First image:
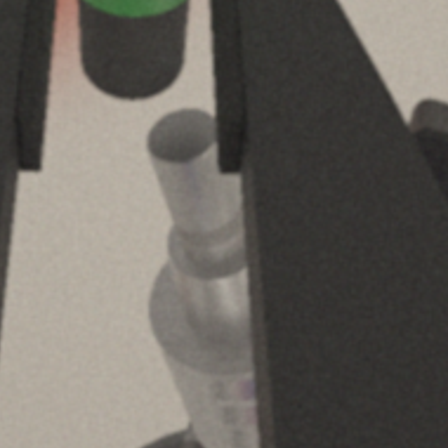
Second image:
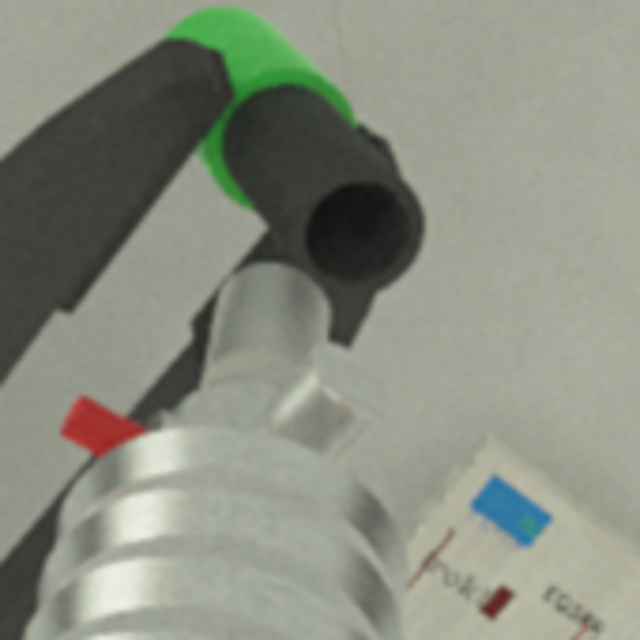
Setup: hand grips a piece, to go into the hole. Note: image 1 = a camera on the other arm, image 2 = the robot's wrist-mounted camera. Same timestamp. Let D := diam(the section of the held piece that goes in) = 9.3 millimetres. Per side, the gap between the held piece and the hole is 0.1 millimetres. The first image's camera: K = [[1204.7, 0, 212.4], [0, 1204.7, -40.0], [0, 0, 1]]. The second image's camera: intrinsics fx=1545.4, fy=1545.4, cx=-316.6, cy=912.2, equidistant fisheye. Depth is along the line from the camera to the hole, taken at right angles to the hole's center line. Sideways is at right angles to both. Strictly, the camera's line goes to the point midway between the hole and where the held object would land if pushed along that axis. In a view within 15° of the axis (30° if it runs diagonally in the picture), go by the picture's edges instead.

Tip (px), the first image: x=182, y=134
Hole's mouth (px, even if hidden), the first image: x=132, y=54
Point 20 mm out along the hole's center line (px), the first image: x=131, y=131
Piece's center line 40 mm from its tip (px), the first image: x=248, y=329
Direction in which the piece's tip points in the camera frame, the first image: [-0.21, -0.77, -0.60]
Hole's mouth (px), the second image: x=358, y=233
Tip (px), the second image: x=274, y=307
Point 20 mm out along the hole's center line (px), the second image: x=447, y=349
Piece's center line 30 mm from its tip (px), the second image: x=234, y=550
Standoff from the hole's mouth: 5.4 mm
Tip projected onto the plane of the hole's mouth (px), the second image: x=254, y=278
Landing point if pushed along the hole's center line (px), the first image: x=184, y=113
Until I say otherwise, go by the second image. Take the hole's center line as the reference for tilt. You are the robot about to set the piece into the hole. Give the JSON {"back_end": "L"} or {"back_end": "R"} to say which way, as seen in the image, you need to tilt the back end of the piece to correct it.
{"back_end": "R"}
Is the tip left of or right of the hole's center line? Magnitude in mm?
Left, 9.7 mm
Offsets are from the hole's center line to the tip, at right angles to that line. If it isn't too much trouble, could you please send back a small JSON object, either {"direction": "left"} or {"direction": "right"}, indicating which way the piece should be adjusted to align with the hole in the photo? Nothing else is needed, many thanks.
{"direction": "right"}
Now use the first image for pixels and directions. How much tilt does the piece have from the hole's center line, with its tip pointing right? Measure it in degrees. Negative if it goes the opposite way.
-16
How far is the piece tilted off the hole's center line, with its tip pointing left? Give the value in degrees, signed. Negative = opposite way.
+16
